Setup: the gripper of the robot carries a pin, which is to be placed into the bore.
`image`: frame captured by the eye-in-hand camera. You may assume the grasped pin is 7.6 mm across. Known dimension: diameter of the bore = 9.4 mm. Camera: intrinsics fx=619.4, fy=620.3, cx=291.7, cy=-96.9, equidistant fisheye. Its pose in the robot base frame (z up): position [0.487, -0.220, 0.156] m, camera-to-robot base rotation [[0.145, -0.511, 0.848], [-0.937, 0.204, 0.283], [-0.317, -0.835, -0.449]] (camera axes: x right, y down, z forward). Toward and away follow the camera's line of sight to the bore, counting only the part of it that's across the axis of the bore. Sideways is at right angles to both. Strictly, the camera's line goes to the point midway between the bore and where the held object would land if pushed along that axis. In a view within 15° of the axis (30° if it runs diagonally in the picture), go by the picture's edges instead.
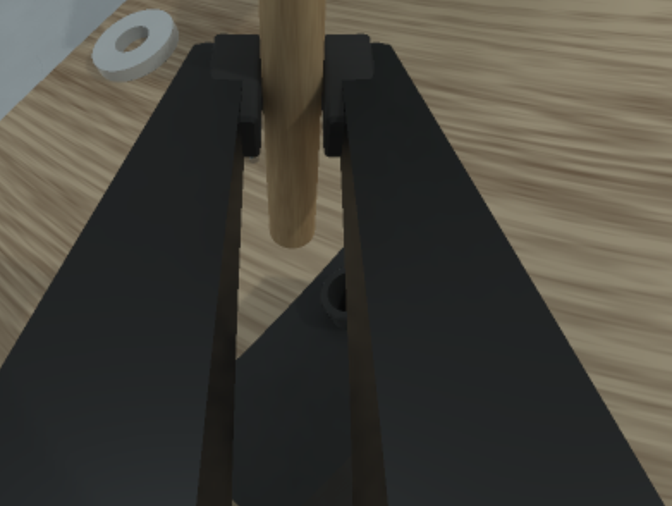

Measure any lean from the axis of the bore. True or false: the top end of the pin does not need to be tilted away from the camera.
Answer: False
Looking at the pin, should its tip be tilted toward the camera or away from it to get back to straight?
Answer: toward
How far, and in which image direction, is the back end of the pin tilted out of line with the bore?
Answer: 16° to the right
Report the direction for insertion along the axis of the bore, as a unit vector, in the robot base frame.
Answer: [0.00, 0.00, -1.00]
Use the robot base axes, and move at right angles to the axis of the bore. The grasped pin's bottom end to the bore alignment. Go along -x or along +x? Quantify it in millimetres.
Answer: +x, 1.3 mm
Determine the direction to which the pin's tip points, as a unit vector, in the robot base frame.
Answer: [-0.03, 0.32, -0.95]
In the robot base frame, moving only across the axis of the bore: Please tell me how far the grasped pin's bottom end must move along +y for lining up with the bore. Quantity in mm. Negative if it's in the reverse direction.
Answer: -2.4
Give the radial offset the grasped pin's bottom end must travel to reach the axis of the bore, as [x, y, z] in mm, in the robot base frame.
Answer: [1.3, -2.4, 0.0]
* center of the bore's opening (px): [349, 291]
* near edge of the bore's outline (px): [361, 307]
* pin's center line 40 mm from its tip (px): [292, 67]
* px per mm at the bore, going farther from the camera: 4.2
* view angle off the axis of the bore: 29°
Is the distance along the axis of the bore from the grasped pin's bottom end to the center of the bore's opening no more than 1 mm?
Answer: no
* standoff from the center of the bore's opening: 28.7 mm
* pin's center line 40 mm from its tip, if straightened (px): [192, 72]
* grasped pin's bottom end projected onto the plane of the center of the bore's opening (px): [337, 297]
